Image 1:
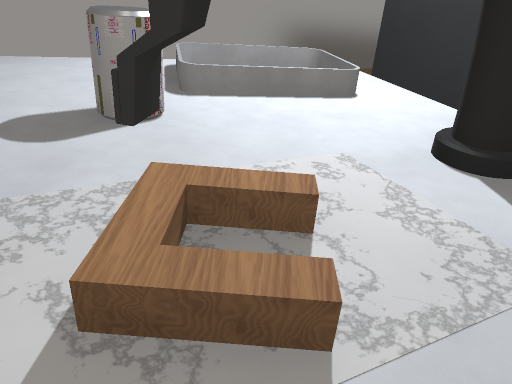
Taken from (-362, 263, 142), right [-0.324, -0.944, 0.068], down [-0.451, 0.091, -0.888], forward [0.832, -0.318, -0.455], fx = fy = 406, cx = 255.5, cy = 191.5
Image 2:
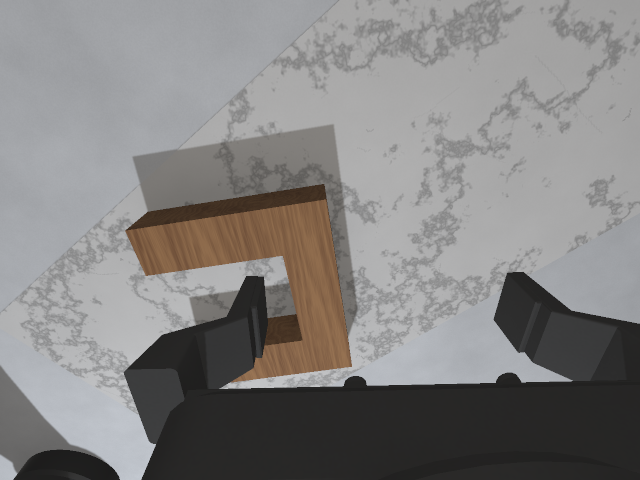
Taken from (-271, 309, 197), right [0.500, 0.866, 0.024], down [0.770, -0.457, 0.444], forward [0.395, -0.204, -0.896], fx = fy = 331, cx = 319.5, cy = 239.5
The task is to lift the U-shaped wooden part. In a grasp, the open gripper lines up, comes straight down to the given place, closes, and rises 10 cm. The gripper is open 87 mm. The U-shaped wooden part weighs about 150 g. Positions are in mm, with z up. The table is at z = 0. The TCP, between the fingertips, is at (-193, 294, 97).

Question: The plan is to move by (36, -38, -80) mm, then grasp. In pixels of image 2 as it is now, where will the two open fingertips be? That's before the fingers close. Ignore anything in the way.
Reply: (264, 289) and (397, 287)

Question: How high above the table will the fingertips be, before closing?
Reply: 18 mm

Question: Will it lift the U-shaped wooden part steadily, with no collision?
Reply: Yes
